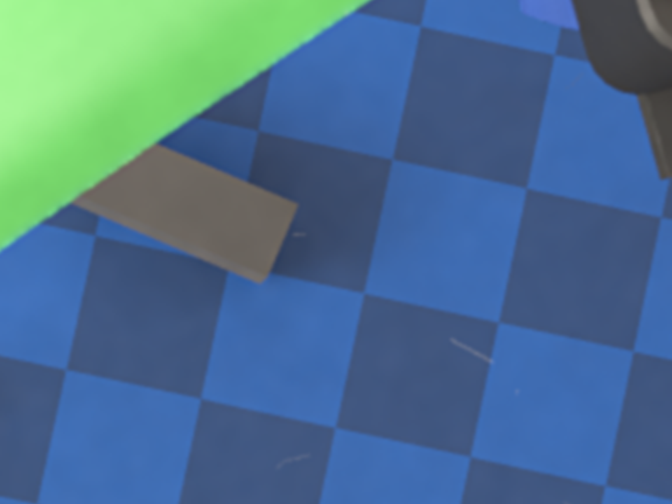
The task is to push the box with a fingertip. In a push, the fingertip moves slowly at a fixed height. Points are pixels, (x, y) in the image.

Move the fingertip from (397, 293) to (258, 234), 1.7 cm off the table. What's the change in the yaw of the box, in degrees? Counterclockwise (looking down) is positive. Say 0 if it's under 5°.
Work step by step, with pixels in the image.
In the image, it goes mostly left.
The center of mass is at (179, 202).
The push's line passes through the center of mass.
Pushing left, through the center of mass, slides it with almost no turn.
Answer: 0
